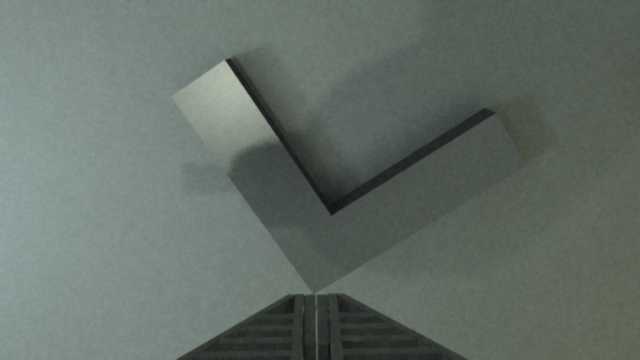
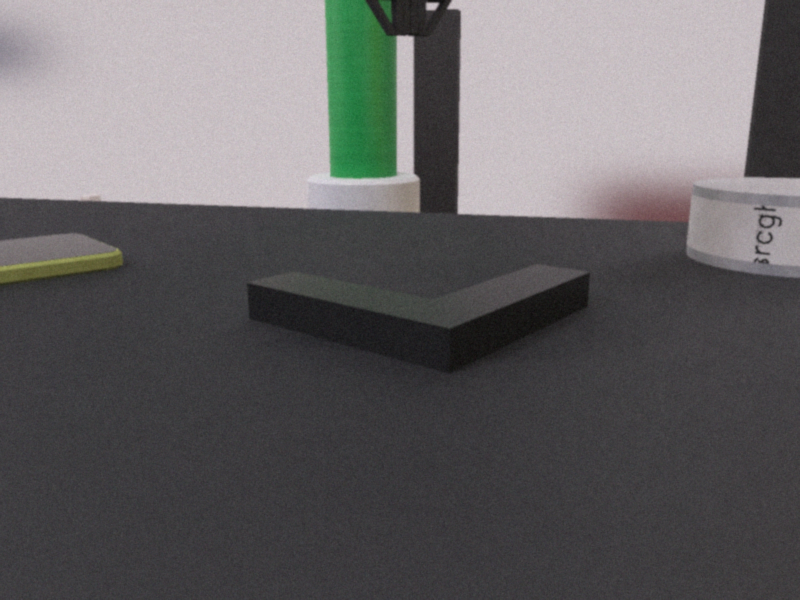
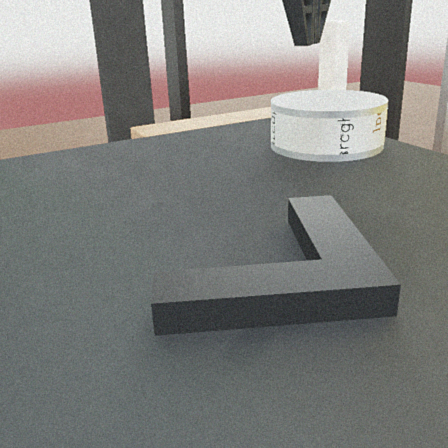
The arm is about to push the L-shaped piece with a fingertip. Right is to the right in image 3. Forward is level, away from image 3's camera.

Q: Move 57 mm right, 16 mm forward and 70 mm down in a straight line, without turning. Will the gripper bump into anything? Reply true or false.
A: false
